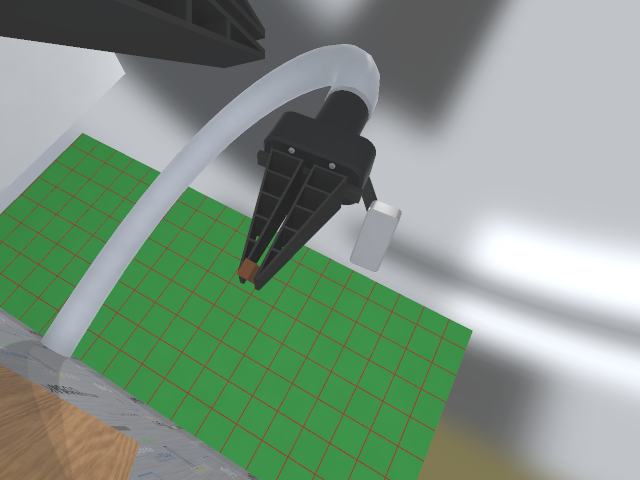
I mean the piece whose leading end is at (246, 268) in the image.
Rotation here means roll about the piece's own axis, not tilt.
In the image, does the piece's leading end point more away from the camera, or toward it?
Toward
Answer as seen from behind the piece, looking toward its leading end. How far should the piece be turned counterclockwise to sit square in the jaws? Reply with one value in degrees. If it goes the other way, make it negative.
-5
